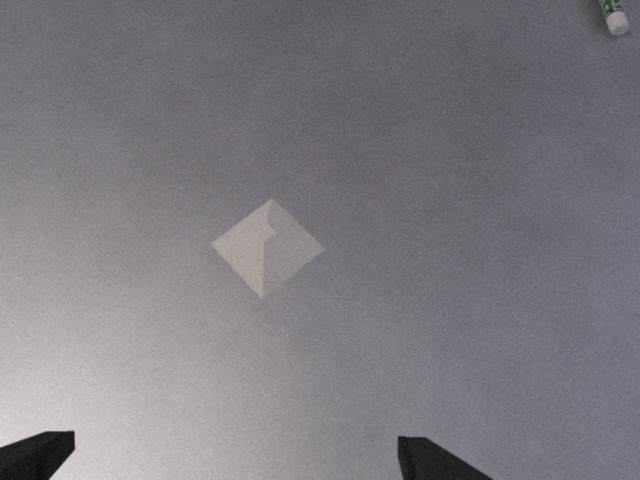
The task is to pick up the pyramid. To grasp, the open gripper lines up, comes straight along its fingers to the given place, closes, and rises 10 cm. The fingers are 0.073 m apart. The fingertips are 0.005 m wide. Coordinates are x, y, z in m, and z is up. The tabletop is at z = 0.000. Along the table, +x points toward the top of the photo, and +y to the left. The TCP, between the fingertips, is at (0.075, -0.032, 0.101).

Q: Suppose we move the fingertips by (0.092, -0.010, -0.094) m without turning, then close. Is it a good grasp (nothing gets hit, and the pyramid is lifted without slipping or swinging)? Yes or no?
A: No

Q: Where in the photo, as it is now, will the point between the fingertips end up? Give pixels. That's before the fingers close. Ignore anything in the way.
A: (299, 260)
